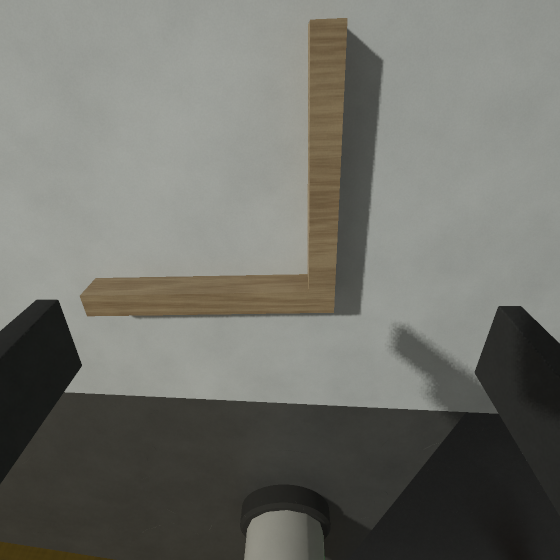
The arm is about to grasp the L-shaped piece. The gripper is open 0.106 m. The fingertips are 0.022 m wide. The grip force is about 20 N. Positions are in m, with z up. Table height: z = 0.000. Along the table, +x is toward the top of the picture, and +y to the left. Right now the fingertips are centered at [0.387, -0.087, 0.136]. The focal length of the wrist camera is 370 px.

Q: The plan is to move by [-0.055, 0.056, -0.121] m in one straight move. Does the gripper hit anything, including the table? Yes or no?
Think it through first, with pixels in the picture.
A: Path of the gripper's tip: [275, 338] to [192, 280]
Height above the table: 0.136 m to 0.015 m
After 0.137 m, a finger hits the L-shaped piece at [109, 296].
Answer: Yes
